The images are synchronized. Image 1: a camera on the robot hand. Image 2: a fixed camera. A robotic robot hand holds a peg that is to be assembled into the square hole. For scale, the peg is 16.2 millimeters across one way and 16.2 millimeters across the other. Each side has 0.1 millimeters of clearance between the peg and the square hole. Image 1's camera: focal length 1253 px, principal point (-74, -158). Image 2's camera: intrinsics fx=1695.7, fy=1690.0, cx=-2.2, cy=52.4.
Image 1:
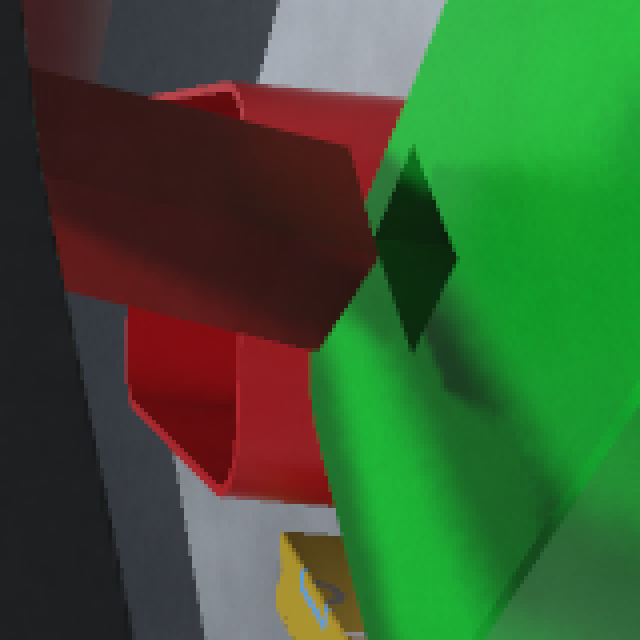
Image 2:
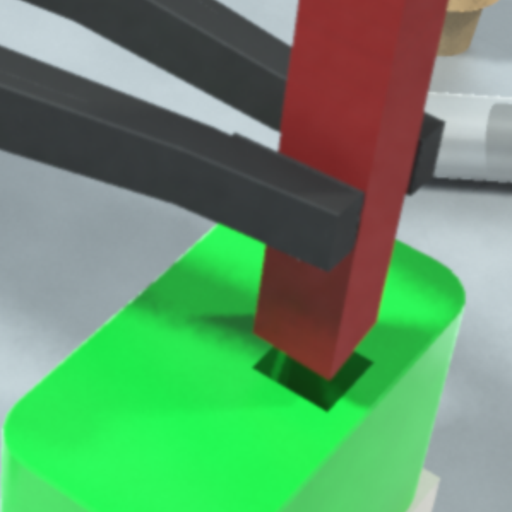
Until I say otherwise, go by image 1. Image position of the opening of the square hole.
(412, 248)

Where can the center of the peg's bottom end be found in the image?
(333, 247)

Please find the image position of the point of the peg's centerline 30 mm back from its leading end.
(79, 185)

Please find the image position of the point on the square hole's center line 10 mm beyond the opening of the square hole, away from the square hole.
(325, 240)

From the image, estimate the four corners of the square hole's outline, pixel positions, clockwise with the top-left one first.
(412, 144), (457, 259), (412, 355), (373, 238)

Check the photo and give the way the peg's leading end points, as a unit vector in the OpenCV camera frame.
[0.97, 0.25, 0.04]

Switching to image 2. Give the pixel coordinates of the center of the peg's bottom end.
(315, 327)

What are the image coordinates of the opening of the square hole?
(312, 365)

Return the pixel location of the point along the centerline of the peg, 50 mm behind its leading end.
(347, 145)

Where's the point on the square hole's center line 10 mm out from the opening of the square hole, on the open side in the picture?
(320, 327)

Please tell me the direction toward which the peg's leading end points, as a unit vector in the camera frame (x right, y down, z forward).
[0.03, 0.70, 0.71]

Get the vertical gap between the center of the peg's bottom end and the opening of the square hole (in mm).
9.3 mm

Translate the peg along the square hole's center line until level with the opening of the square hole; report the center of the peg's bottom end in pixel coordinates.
(308, 362)

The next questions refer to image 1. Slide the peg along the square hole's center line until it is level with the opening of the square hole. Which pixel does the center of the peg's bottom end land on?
(414, 254)

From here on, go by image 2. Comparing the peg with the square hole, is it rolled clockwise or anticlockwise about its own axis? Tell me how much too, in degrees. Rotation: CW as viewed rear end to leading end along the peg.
Anticlockwise, 1 degree

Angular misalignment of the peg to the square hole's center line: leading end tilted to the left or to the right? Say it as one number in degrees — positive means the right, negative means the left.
0

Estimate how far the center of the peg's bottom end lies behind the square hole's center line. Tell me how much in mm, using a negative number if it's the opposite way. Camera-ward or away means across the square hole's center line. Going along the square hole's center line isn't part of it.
0.4

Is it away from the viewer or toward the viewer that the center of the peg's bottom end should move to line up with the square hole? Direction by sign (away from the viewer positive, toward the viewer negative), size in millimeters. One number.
-0.4

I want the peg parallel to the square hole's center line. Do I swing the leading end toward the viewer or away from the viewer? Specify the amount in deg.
Toward, 9 degrees

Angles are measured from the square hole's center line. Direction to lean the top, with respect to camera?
Away from the camera.

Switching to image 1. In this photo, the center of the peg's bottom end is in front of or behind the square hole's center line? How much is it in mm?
In front, 0.7 mm

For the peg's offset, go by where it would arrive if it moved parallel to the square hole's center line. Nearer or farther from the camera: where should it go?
farther
